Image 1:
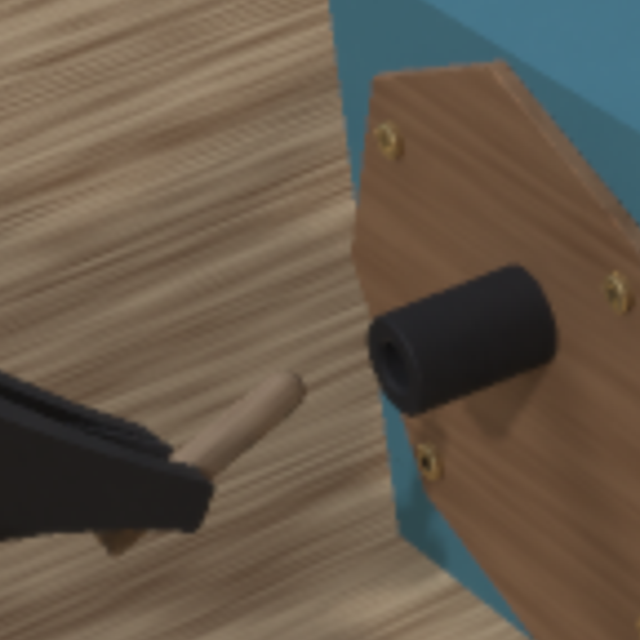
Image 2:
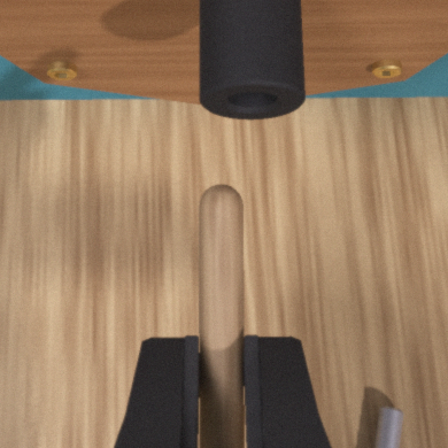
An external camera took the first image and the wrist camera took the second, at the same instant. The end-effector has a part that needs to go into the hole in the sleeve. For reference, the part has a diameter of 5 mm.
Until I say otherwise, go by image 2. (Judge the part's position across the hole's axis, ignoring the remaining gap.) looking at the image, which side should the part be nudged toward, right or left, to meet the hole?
right
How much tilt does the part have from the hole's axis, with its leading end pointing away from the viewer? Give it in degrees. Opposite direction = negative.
-22
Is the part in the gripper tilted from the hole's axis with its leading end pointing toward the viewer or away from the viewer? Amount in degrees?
Toward, 22°
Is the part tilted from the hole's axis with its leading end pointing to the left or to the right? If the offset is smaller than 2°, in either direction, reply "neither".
neither
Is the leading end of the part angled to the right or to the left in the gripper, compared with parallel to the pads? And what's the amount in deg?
0°
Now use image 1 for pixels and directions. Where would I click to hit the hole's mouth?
(393, 367)
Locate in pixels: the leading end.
(300, 378)
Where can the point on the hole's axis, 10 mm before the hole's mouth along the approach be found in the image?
(318, 397)
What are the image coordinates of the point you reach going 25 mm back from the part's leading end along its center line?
(132, 516)
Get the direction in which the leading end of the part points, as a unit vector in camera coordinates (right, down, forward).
[0.74, -0.61, 0.28]
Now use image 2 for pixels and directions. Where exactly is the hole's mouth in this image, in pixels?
(252, 103)
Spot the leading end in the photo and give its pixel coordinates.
(221, 184)
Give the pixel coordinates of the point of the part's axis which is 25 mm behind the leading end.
(221, 411)
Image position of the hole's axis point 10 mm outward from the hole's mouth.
(254, 185)
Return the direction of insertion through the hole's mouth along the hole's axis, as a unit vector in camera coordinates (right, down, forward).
[-0.01, -0.91, 0.42]
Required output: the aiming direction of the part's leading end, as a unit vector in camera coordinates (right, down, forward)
[0.00, -1.00, 0.06]
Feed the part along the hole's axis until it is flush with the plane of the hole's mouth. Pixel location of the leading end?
(220, 100)
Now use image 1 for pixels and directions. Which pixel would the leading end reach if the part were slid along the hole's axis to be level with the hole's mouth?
(375, 348)
